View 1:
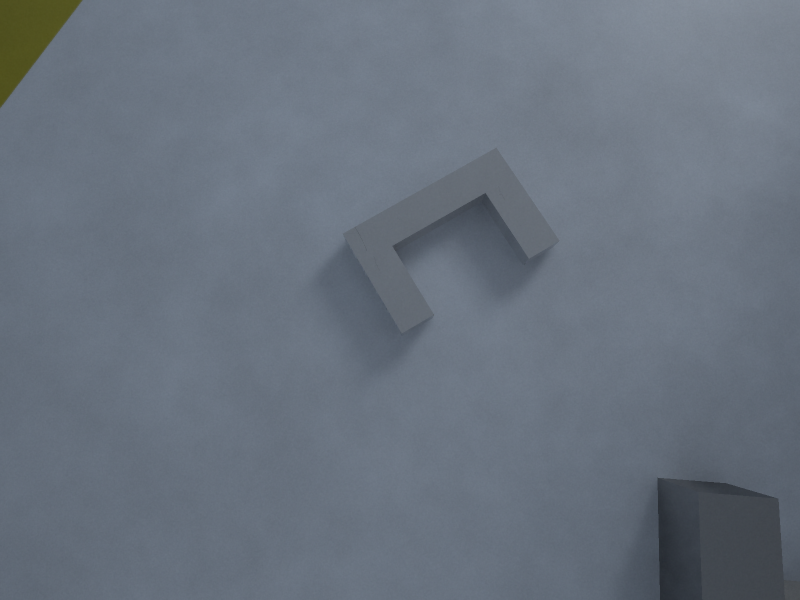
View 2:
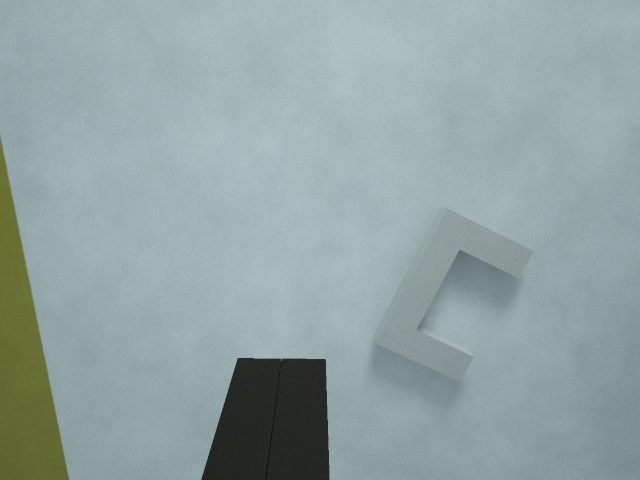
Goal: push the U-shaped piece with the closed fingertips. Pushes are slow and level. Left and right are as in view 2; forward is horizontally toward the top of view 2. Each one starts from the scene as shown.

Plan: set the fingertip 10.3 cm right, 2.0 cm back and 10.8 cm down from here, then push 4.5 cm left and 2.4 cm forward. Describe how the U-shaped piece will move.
It slides, and turns clockwise by about 25° (seen from above).

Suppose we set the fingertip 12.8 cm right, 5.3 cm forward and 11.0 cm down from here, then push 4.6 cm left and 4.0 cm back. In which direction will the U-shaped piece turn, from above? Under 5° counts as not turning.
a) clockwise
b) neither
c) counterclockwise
c

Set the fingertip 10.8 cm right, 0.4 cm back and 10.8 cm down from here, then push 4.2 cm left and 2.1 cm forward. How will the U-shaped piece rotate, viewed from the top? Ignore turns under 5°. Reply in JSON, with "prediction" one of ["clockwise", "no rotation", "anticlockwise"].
{"prediction": "anticlockwise"}
